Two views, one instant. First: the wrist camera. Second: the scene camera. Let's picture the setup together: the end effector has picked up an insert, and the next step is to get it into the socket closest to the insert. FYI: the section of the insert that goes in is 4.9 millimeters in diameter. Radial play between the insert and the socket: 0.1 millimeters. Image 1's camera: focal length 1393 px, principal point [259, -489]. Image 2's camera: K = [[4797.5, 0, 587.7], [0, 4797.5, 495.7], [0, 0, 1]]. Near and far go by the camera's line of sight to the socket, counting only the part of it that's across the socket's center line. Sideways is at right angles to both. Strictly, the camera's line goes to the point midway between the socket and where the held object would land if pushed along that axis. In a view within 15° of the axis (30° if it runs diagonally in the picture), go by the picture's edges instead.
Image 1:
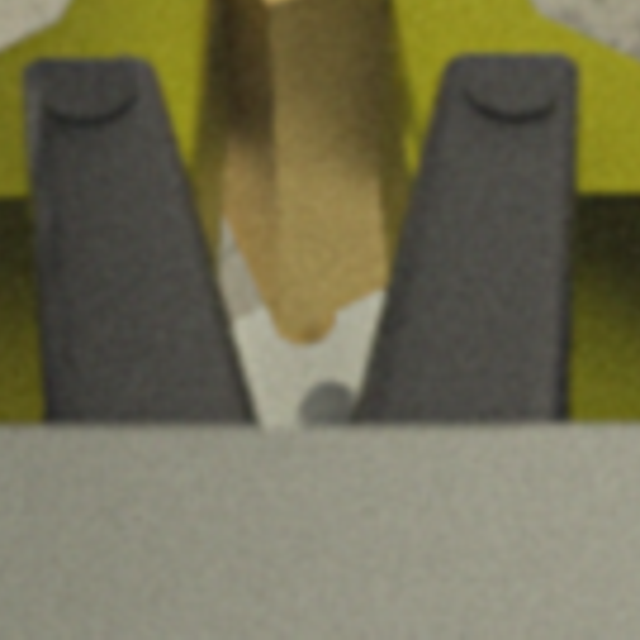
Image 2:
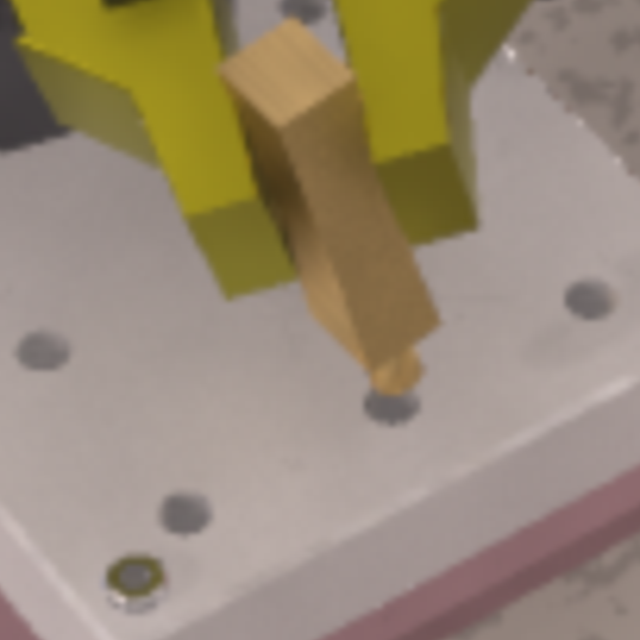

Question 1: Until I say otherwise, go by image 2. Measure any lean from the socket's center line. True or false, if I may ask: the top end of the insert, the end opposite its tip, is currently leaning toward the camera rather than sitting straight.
True

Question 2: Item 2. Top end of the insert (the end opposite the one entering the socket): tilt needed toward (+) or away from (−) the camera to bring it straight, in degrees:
-2°

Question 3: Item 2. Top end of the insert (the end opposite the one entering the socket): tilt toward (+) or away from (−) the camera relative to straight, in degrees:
2°

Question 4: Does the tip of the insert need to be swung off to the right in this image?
No.

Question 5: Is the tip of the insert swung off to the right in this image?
Yes.

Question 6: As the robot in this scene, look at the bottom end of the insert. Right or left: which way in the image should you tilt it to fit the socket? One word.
left

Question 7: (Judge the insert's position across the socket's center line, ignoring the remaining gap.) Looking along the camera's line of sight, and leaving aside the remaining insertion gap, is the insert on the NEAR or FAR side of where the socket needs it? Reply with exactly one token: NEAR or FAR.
NEAR

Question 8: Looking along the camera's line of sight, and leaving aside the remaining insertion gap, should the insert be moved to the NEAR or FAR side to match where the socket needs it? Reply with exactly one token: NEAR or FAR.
FAR

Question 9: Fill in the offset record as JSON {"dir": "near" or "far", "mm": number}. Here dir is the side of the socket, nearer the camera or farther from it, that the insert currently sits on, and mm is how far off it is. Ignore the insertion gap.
{"dir": "near", "mm": 3.4}
